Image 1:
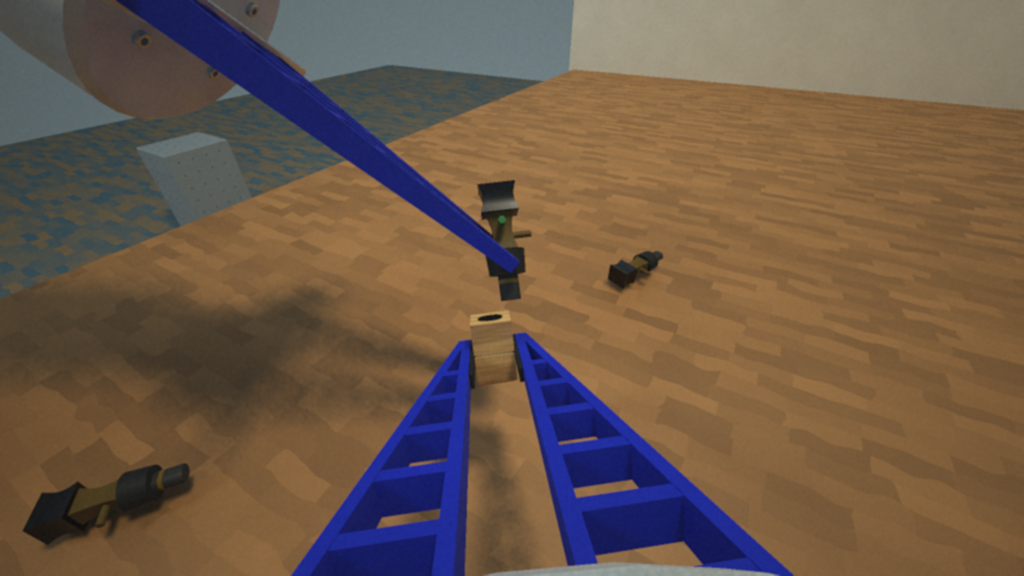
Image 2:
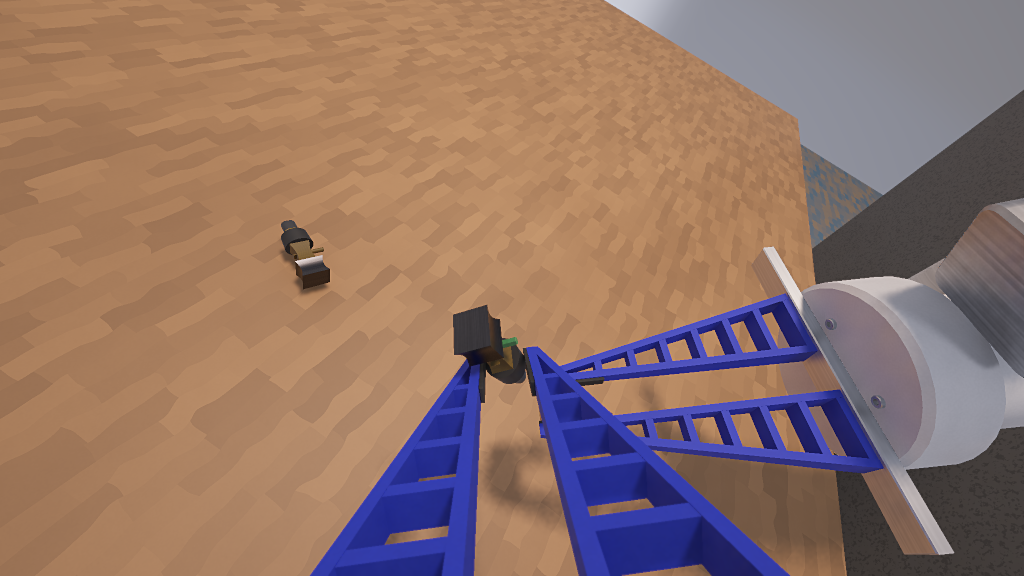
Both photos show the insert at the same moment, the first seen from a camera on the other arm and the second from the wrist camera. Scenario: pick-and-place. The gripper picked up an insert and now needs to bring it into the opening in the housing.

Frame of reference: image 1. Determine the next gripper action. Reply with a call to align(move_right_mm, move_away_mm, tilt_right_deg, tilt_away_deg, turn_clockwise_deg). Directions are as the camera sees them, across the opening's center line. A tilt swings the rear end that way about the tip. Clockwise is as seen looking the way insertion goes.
align(-8.8, -14.0, 1, -19, 1)
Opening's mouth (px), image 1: (490, 317)
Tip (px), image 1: (511, 300)
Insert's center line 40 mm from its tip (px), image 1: (498, 202)
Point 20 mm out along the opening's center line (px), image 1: (483, 264)
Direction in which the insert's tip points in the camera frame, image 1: [0.13, 0.99, -0.06]
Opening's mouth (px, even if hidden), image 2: (555, 393)
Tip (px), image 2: (519, 374)
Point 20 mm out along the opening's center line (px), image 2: (558, 375)
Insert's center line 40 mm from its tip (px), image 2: (479, 336)
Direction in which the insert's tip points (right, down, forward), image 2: [0.36, 0.49, 0.80]
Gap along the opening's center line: 2 mm
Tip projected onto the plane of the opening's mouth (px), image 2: (519, 375)
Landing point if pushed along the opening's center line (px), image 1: (511, 303)
